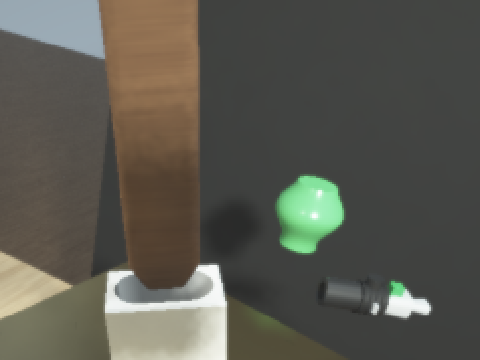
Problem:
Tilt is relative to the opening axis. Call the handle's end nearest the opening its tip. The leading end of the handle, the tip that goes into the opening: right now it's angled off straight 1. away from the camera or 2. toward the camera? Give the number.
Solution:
1
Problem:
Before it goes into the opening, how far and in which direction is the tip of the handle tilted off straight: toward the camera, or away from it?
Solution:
7° away from the camera
